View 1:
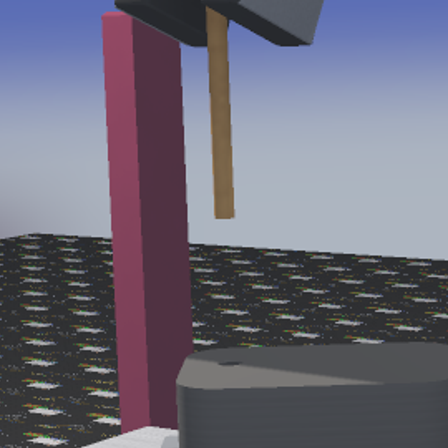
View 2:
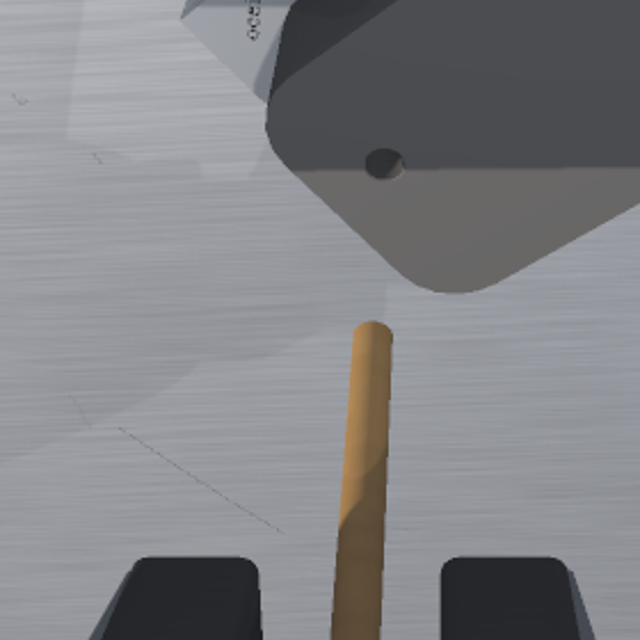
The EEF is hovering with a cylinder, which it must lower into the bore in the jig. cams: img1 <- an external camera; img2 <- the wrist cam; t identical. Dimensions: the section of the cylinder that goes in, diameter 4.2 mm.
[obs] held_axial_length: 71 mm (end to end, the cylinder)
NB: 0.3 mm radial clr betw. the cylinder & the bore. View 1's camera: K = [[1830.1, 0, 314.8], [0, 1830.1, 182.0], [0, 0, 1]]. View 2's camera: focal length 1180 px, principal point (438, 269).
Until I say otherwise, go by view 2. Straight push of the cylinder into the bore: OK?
Yes. It's lined up and straight, so slide it straight in.
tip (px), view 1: (224, 217)
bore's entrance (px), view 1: (230, 363)
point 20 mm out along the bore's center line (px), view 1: (226, 269)
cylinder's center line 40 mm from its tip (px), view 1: (216, 25)
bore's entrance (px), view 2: (384, 165)
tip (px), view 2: (373, 335)
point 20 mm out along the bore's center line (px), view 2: (378, 270)
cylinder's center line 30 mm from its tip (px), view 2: (358, 577)
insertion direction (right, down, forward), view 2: [0.00, -0.66, 0.75]
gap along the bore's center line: 30.8 mm
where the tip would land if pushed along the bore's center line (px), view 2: (383, 163)
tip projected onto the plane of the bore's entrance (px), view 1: (230, 362)
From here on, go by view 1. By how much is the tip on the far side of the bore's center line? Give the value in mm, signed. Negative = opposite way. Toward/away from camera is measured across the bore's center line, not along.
+0.3
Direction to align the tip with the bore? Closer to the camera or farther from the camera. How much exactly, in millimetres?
closer, 0.3 mm
